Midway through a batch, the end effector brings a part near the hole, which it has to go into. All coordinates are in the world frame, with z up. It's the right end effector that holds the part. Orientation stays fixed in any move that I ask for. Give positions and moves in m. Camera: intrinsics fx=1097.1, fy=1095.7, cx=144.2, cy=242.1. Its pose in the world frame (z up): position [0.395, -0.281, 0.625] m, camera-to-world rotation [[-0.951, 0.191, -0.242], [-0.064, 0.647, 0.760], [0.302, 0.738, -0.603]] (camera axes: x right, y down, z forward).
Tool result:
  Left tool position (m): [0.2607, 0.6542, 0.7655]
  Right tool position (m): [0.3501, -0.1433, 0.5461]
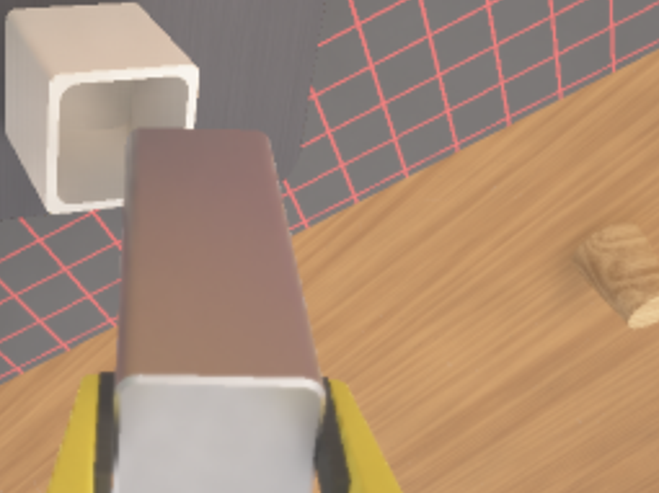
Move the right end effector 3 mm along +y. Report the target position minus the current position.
[0.0000, 0.0030, 0.0000]

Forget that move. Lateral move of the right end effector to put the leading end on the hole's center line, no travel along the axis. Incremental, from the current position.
[0.0057, 0.0024, 0.0009]
